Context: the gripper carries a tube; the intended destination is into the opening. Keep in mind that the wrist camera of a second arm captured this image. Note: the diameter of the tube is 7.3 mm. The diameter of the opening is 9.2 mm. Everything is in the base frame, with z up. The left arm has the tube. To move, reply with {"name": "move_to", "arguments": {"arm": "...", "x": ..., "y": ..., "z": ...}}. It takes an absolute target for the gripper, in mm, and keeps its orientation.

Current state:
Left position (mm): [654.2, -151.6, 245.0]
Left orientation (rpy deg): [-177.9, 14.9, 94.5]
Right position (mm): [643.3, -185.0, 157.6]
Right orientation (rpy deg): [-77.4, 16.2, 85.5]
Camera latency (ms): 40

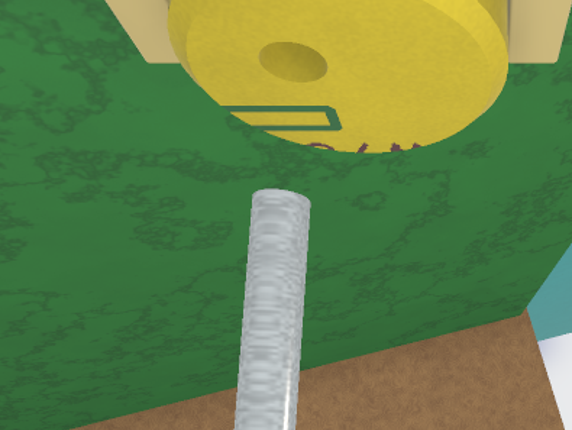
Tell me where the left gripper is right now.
[654.2, -151.6, 245.0]

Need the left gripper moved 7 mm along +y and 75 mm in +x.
{"name": "move_to", "arguments": {"arm": "left", "x": 729.2, "y": -144.6, "z": 245.0}}

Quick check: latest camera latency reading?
40 ms
